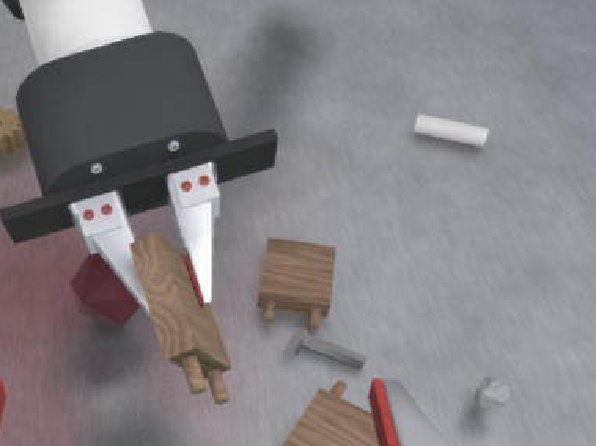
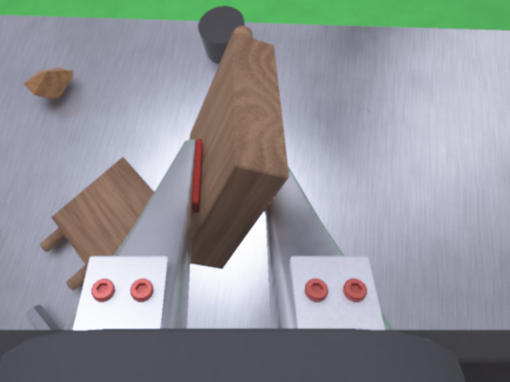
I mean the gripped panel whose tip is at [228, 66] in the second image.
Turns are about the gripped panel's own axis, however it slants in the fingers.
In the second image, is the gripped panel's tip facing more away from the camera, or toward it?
Away
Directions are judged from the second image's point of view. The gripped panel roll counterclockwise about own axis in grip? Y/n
No
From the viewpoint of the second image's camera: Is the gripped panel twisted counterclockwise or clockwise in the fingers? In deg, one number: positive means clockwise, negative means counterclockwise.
20
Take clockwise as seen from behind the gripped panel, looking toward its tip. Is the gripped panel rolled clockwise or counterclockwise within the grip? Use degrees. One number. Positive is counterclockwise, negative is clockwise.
-20
